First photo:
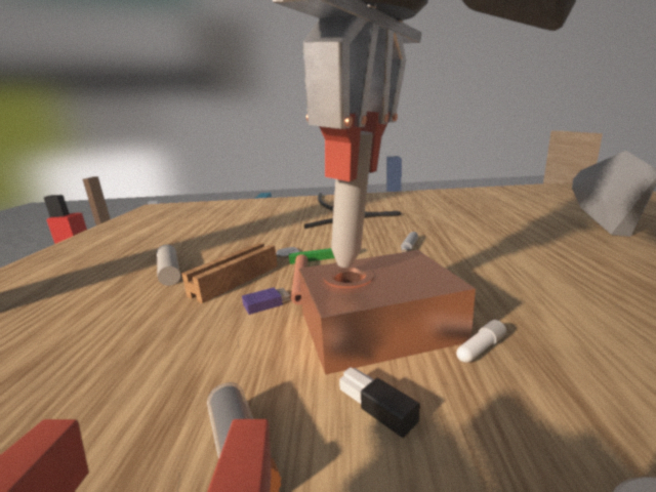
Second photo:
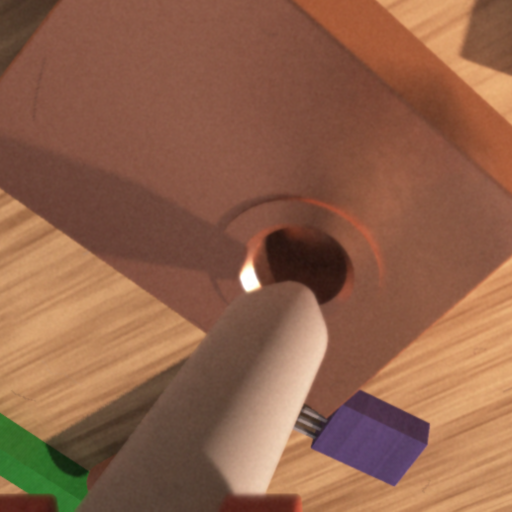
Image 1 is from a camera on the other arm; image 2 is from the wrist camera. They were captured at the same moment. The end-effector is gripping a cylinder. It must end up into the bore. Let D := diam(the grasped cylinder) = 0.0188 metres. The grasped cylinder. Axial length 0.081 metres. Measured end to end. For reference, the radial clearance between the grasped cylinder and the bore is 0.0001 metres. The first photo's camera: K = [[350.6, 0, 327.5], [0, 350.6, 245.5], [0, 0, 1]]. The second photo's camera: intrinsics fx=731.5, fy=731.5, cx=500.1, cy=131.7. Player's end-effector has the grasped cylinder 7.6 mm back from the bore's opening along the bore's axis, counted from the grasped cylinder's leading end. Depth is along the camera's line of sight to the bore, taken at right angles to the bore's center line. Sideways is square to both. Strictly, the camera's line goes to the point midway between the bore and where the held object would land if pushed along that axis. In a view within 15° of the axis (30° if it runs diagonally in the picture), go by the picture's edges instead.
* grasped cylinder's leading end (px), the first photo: (344, 264)
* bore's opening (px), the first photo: (348, 275)
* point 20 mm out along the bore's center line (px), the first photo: (347, 246)
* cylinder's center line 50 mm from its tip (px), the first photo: (351, 188)
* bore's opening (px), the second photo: (297, 273)
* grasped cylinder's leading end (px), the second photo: (291, 304)
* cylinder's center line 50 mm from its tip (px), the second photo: (179, 498)
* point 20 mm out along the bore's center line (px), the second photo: (267, 337)
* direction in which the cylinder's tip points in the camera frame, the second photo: [0.00, -0.25, 0.97]
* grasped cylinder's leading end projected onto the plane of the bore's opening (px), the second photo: (301, 281)
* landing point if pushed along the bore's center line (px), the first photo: (345, 274)
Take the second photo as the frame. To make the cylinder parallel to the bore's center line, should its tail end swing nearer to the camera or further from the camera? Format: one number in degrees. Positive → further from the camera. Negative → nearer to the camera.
7
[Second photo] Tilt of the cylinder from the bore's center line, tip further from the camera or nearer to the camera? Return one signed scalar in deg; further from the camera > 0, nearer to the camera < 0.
7
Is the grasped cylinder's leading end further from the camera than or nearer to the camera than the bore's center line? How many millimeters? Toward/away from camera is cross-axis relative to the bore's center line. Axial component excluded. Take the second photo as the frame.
further, 1.4 mm
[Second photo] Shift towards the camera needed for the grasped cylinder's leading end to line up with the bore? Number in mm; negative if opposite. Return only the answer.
1.4
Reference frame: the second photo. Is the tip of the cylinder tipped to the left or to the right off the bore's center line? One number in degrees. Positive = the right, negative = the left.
3
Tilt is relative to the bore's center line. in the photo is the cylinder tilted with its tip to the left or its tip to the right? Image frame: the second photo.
right
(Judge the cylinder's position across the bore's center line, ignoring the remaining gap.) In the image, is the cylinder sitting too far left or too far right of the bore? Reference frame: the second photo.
Right
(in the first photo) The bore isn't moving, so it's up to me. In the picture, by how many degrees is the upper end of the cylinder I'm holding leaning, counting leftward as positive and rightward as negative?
-7°
